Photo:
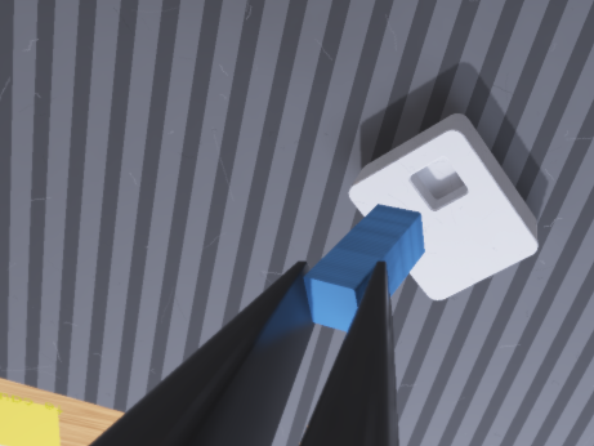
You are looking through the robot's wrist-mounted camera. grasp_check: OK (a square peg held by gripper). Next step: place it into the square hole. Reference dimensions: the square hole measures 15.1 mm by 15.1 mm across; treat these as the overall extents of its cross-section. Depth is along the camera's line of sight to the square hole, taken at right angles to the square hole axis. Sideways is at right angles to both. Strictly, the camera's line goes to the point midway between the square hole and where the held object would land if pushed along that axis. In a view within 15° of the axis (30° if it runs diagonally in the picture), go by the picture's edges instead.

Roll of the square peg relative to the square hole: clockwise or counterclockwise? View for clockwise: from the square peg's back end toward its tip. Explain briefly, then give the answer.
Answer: Across its tip, its midline runs from (379, 224) to (423, 233)
Matched to the square hole, that would run from (384, 235) to (418, 221)
So it's rolled about 32° clockwise
Final answer: clockwise
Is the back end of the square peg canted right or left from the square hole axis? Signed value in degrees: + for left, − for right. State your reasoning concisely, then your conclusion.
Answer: Tip at (401, 228)
30 mm back along its center line: (333, 304)
If it were straight, that would be at (371, 301)
The difference has a component of 35.7 px left
At about 4.65 px/mm, that's 35.7 / 4.65 = 7.7 mm
Its back end leans asin(7.7 / 30) = 15° that way, so its tip points right
Final answer: +15
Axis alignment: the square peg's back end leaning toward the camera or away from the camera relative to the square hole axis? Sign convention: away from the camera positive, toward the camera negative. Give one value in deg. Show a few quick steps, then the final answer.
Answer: Tip at (401, 228)
30 mm back along its center line: (333, 304)
If it were straight, that would be at (371, 301)
The difference has a component of 19.3 px away from the camera
At about 3.67 px/mm, that's 19.3 / 3.67 = 5.3 mm
Its back end leans asin(5.3 / 30) = 10° that way, so its tip points toward the camera
Final answer: +10
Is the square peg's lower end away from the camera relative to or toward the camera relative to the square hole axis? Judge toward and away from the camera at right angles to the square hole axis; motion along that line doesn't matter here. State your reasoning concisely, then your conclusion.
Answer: Tip at (401, 228), square hole at (438, 184)
Gap along the axis ≈ 39.8 mm
Pushed straight in, it lands at (425, 166)
Its miss has a component of 13.0 px toward the camera
Scale that way ≈ 2.66 px/mm
Offset = 13.0 / 2.66 = 4.9 mm
Final answer: toward
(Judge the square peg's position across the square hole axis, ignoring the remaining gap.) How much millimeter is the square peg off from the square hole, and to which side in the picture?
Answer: 6.1 mm to the left
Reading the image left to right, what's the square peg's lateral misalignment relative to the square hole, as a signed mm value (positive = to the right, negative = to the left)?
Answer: -6.1 mm
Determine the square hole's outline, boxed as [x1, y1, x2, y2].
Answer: [407, 156, 469, 211]
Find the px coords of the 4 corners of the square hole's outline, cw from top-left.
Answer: (407, 177), (444, 156), (469, 191), (433, 211)
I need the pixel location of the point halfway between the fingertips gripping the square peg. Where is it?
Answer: (347, 287)
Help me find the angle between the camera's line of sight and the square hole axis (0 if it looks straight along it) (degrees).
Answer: 28
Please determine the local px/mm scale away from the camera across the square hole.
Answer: 2.6
